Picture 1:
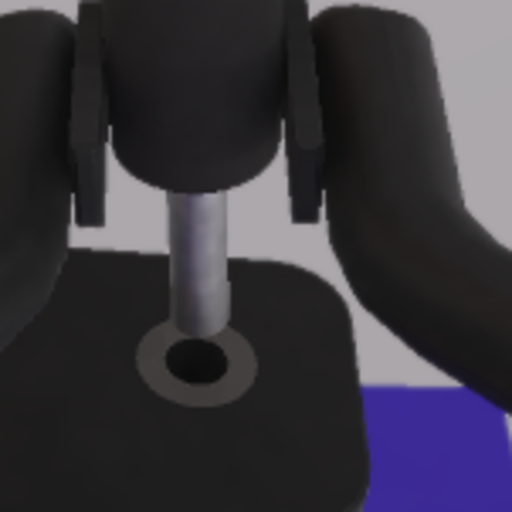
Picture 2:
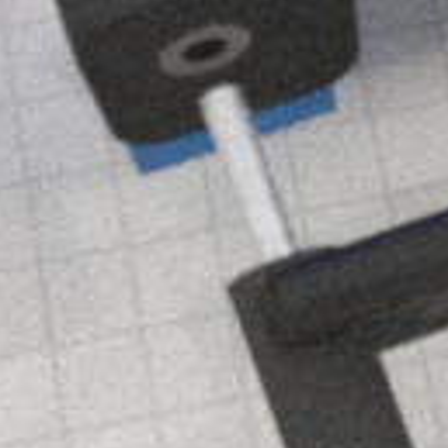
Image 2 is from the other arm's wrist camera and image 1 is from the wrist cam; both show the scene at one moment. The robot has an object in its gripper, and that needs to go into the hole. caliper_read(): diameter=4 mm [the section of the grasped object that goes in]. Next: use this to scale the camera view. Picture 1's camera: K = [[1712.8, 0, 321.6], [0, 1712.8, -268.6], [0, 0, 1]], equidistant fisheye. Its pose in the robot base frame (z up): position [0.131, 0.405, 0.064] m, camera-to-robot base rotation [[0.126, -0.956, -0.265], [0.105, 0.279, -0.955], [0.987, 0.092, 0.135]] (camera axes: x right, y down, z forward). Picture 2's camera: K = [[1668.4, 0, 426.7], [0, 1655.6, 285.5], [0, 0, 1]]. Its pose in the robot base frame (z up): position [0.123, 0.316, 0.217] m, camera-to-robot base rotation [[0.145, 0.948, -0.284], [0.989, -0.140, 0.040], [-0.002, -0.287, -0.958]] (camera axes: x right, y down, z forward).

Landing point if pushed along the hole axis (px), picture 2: (203, 51)
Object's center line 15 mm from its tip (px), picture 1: (196, 169)
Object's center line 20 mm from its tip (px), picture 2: (290, 288)

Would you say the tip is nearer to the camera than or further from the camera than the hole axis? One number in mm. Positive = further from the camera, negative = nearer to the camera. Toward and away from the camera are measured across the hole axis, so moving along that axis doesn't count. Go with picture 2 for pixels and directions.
0.2

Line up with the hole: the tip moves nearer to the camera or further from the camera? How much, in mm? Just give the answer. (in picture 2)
0.2 mm nearer
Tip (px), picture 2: (218, 90)
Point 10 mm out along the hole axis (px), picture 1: (211, 268)
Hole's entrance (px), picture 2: (205, 50)

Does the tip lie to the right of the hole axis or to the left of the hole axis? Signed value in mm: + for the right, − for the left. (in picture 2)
-0.1
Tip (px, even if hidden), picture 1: (200, 322)
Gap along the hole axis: 4.2 mm
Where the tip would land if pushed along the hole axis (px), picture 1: (194, 360)

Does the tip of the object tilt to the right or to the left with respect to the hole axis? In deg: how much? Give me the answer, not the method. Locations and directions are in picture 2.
0°

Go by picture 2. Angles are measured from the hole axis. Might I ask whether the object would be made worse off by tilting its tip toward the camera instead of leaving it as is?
Yes

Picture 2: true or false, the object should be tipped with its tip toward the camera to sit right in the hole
false
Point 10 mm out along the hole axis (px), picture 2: (239, 143)
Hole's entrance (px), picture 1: (196, 361)

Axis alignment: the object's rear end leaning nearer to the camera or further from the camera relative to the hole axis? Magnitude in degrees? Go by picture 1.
1° nearer
